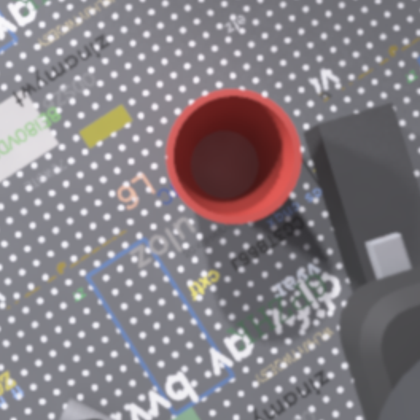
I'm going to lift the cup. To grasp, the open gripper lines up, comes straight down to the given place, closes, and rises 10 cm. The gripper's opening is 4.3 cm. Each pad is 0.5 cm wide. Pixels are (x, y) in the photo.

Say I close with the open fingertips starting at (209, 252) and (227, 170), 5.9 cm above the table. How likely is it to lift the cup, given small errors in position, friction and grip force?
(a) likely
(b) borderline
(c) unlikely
a
